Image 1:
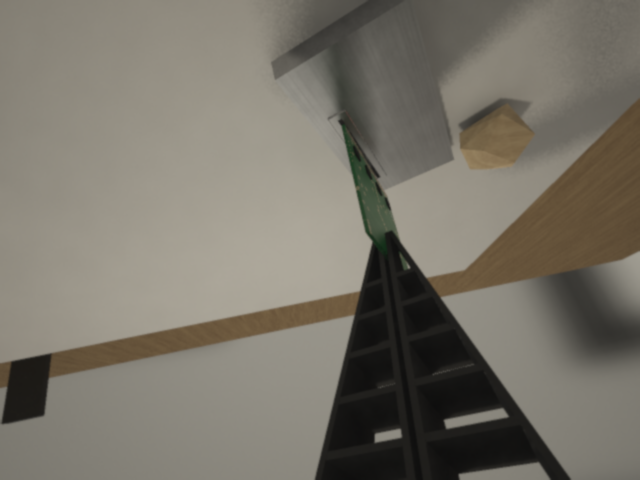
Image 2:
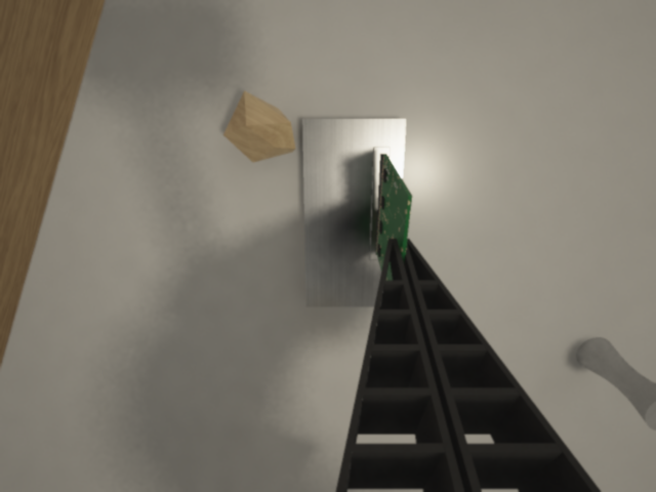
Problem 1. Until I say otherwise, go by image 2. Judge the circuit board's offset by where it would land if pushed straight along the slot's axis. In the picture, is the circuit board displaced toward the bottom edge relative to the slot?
No
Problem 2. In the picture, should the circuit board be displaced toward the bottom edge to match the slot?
Yes
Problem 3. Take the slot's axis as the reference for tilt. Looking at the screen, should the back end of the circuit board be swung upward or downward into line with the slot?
upward
